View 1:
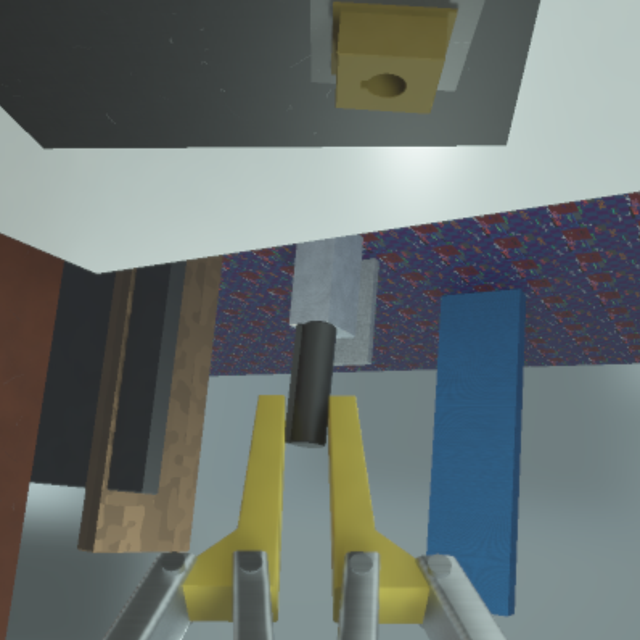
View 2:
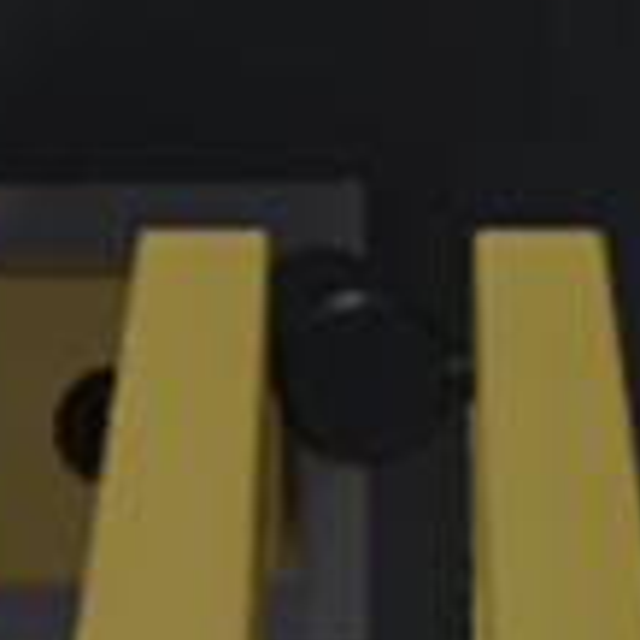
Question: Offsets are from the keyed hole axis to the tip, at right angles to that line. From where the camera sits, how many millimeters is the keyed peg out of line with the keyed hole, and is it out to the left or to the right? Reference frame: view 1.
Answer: 12 mm, to the left
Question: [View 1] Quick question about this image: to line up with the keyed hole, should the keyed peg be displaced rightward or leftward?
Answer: It should be displaced rightward.
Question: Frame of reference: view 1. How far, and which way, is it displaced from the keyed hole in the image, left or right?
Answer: 12 mm left
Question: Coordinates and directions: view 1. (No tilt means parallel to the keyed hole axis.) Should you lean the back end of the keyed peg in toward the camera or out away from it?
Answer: away
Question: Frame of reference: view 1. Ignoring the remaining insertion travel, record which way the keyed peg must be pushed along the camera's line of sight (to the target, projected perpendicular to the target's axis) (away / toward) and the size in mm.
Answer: Toward, 11 mm
